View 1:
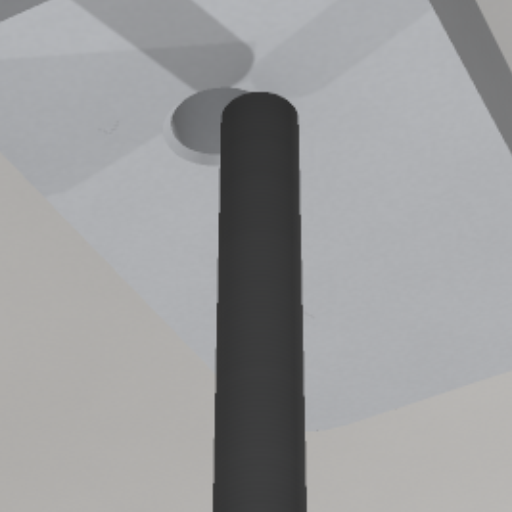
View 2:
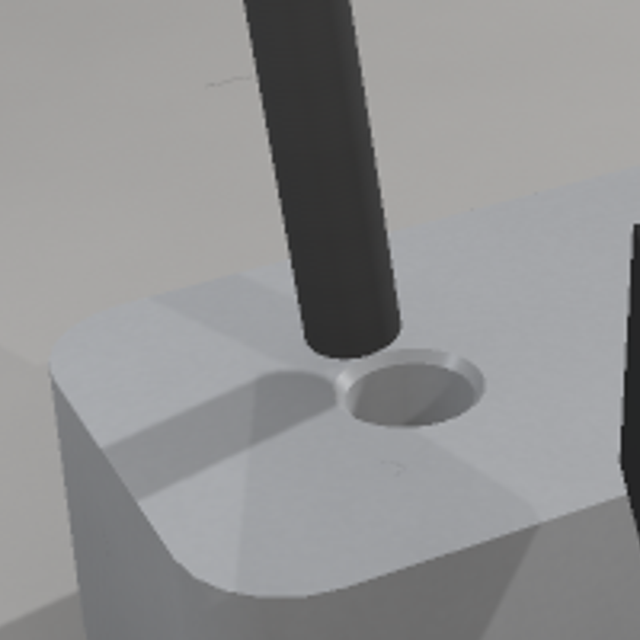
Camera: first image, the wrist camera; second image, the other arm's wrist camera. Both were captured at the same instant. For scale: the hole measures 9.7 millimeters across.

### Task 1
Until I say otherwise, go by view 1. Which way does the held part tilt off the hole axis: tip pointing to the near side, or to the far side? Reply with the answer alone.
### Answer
Far side
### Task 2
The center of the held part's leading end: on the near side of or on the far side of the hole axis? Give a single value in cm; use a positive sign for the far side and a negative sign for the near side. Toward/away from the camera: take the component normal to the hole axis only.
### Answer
-0.4
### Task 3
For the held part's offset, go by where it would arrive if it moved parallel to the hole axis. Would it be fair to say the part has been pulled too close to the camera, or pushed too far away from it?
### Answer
pulled
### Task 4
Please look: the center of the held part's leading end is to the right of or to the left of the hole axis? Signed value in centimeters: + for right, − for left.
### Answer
+0.4
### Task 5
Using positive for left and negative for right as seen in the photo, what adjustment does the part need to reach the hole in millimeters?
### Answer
+4 mm
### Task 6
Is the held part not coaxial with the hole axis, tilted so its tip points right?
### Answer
Yes
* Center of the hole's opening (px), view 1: [220, 127]
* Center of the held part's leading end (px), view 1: [259, 120]
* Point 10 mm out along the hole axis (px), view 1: [230, 206]
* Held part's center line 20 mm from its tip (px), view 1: [259, 279]
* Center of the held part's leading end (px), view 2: [352, 330]
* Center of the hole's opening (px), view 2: [409, 386]
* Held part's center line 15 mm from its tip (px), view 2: [324, 160]
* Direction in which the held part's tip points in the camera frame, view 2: [0.15, 0.90, 0.41]
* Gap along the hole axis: 0.3 cm
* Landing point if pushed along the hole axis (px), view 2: [355, 365]
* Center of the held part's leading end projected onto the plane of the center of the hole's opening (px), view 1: [256, 97]
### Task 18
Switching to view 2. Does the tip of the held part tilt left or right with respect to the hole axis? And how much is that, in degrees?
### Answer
4.2° right
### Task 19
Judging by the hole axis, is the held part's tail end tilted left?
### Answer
Yes
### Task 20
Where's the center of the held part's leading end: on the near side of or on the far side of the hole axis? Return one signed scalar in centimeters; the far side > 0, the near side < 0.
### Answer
+0.4
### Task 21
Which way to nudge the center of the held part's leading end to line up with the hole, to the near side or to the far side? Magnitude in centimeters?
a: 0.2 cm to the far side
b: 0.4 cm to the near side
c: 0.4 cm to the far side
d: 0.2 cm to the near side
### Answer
b
